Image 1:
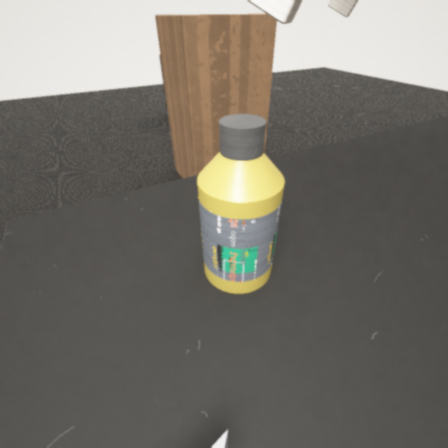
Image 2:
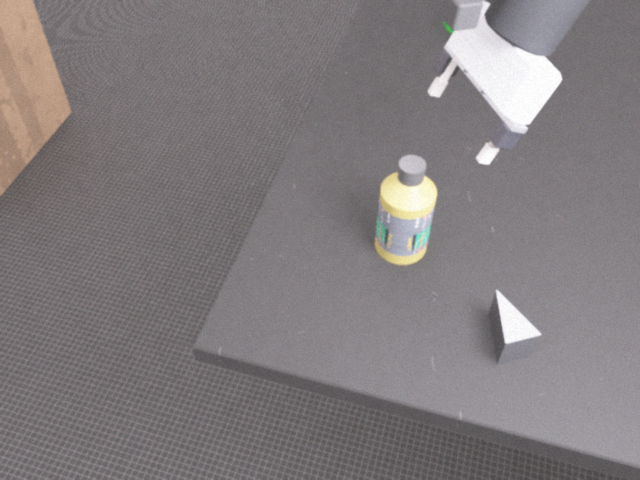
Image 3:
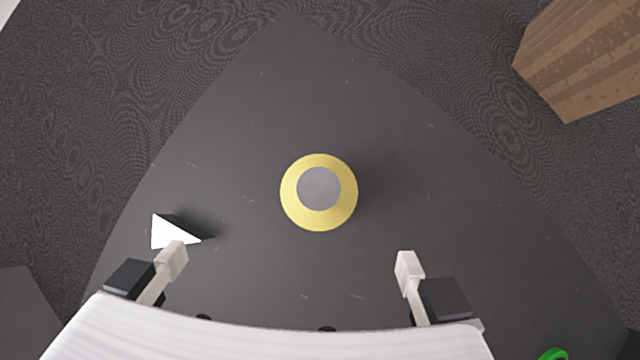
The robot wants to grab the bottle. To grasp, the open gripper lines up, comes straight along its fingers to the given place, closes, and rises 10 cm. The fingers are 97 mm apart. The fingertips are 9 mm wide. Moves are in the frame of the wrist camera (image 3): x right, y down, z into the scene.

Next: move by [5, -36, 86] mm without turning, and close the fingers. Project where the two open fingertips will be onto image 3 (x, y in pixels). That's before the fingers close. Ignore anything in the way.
[243, 176] and [372, 180]

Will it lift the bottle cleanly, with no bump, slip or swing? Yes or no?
Yes

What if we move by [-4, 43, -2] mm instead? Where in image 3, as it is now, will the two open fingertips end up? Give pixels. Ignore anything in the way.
[188, 330] and [381, 345]

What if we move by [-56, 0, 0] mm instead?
[105, 240] and [268, 262]

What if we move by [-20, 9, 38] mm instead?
[187, 247] and [343, 258]

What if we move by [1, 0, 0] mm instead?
[188, 250] and [398, 261]
